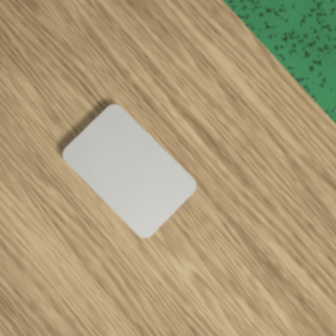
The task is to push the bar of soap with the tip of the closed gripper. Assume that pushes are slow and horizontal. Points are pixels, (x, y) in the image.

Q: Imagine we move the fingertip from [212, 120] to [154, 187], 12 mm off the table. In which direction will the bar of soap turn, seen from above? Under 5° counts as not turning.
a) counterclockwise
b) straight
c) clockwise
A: c
